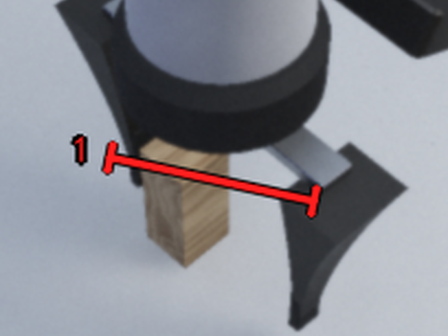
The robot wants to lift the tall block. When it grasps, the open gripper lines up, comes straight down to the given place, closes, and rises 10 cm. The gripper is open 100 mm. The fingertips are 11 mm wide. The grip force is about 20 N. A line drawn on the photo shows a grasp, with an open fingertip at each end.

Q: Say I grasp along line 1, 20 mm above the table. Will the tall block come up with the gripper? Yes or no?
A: No
